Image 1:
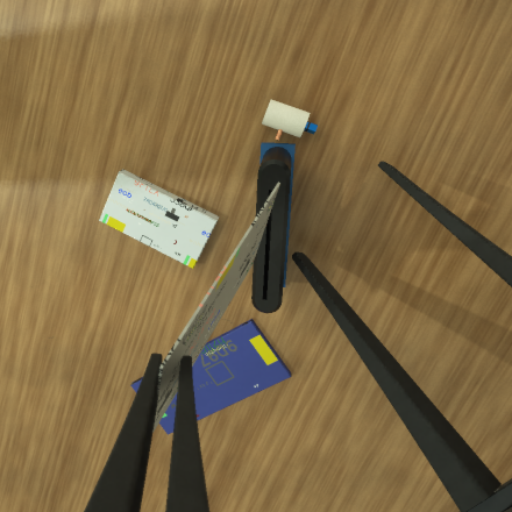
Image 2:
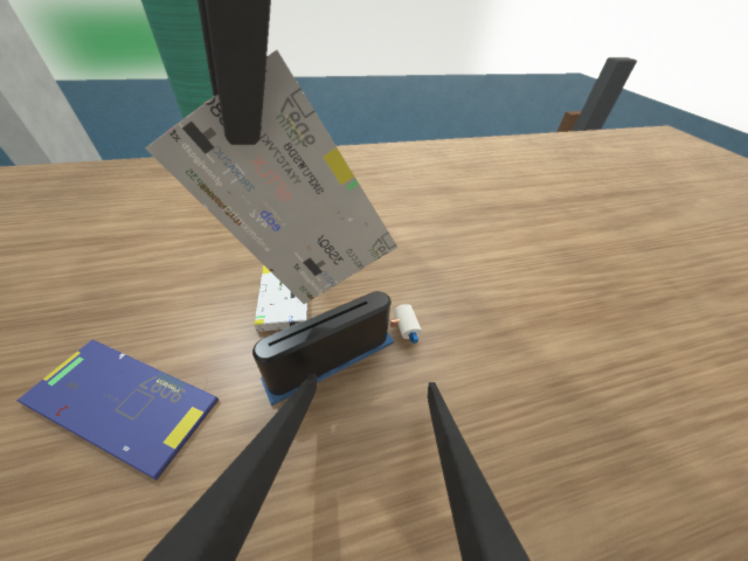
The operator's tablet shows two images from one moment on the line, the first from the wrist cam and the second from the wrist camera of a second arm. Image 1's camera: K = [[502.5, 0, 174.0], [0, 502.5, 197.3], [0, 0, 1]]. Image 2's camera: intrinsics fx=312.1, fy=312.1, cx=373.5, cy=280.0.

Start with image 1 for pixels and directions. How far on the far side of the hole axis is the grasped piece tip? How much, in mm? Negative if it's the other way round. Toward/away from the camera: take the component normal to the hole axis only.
-17.3
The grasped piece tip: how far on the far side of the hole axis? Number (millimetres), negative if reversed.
-17.3
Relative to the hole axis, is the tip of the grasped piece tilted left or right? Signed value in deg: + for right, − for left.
+15
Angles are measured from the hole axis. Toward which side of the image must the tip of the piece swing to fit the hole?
Left
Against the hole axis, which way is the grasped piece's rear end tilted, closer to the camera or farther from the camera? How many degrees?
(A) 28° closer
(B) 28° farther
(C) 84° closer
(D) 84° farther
B
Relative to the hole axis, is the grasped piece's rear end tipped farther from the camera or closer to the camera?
farther
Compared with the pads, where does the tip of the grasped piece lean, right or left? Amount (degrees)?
right, 26°
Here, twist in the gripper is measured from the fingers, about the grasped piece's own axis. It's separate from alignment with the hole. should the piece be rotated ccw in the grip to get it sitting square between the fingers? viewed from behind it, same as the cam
yes
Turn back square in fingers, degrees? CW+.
-5°
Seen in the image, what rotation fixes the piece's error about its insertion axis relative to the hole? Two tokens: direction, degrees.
anticlockwise 16
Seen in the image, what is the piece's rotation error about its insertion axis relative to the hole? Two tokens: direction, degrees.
clockwise 16
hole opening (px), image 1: [267, 246]
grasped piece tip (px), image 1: [264, 227]
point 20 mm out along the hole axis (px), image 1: [265, 262]
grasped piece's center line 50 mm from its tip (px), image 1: [209, 317]
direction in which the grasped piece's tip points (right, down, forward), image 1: [0.50, -0.60, 0.62]
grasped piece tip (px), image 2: [349, 276]
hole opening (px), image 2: [321, 322]
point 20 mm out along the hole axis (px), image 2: [317, 296]
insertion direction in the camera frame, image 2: [-0.04, 0.70, 0.71]
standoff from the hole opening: 24.0 mm
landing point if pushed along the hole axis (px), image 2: [350, 307]
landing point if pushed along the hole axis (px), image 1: [267, 210]
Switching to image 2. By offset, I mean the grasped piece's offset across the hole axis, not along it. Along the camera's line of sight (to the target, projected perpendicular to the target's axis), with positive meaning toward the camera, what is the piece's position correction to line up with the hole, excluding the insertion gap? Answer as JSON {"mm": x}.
{"mm": 7.9}
